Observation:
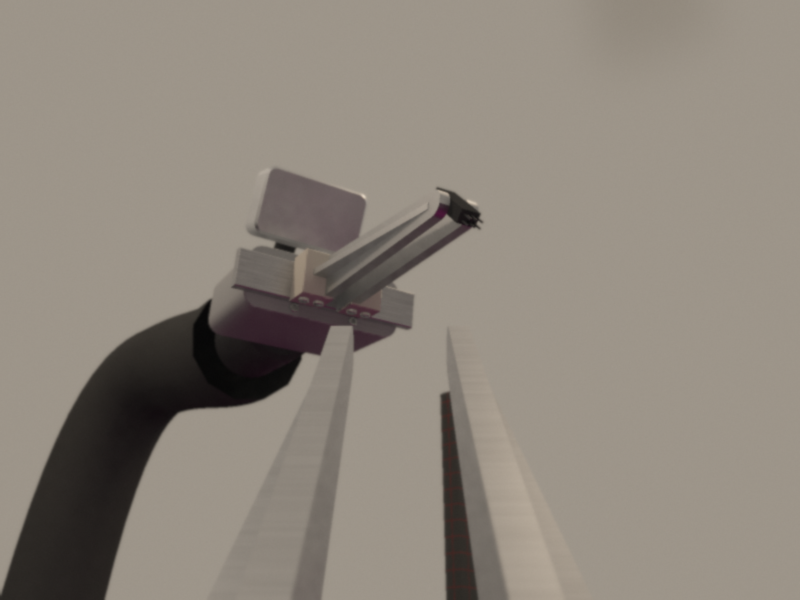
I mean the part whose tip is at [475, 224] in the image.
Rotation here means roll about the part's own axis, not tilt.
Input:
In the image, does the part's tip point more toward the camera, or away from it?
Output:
toward
